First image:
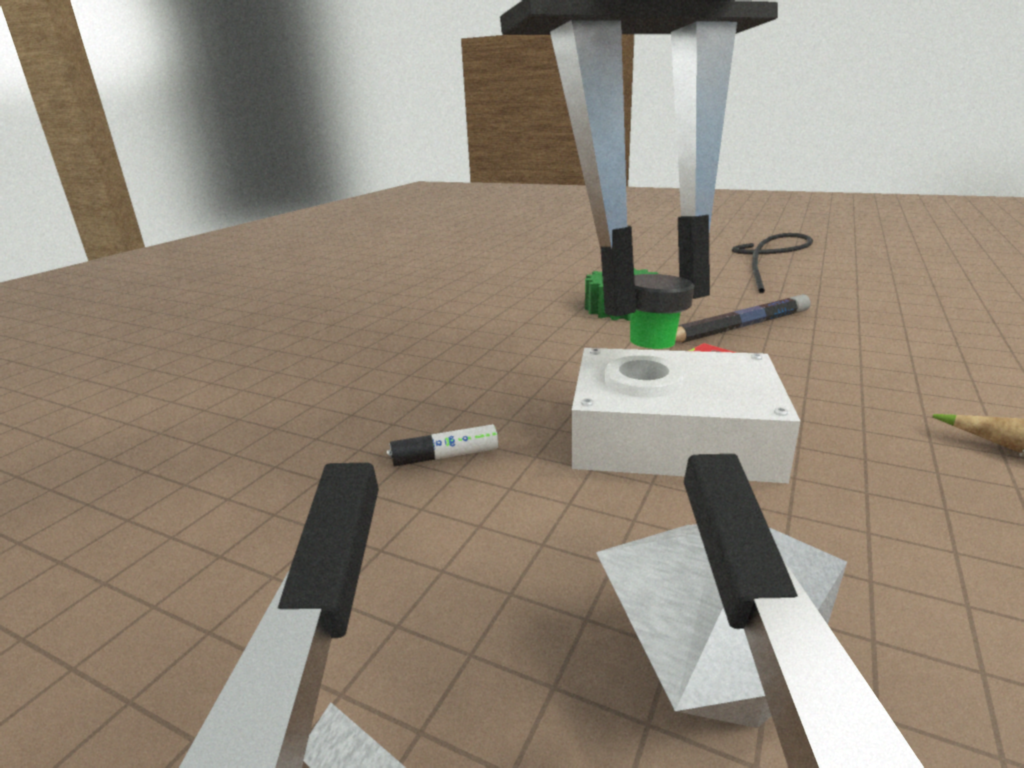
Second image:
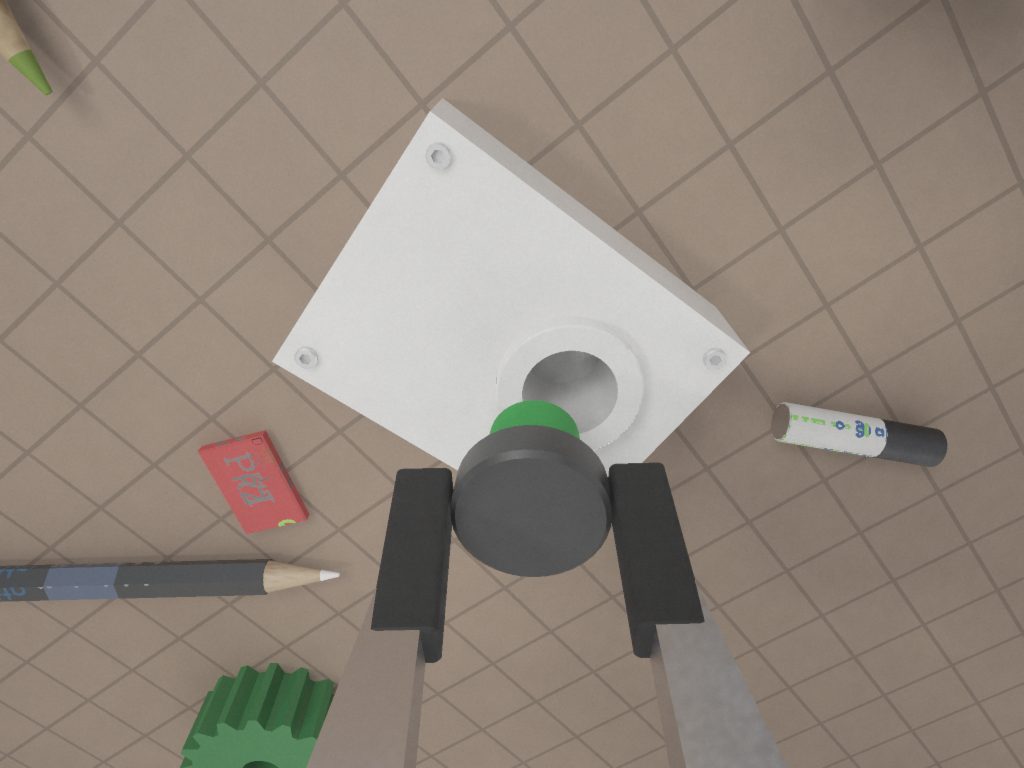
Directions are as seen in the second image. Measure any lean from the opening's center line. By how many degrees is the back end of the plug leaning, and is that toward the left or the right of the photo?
3.7°, toward the left.

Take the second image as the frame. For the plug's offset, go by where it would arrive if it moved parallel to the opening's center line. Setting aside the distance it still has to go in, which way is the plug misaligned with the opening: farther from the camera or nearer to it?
Farther

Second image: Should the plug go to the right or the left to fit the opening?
It should go to the right.

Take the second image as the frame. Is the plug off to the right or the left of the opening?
It's off to the left.

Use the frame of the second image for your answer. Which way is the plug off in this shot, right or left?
It's off to the left.
